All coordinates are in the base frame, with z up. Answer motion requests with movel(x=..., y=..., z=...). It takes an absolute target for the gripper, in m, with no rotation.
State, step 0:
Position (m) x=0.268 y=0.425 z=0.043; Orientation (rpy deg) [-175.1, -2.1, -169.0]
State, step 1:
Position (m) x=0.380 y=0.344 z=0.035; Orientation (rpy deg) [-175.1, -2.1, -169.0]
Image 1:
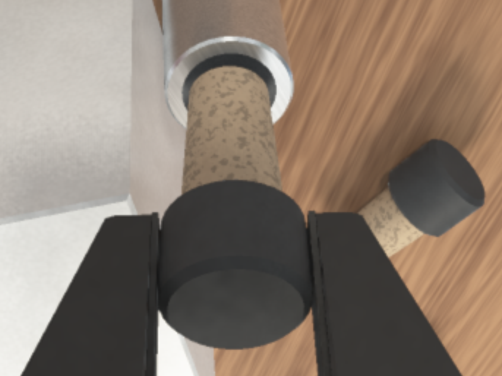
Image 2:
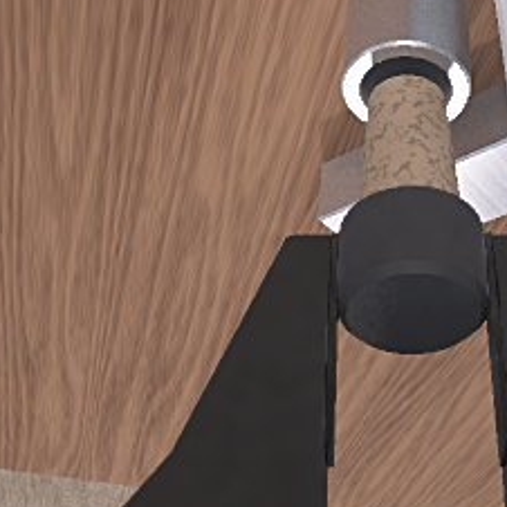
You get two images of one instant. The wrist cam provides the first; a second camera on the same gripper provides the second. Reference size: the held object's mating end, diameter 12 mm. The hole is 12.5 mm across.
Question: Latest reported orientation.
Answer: [-175.1, -2.1, -169.0]
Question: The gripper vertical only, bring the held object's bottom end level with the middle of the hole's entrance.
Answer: movel(x=0.380, y=0.344, z=0.033)
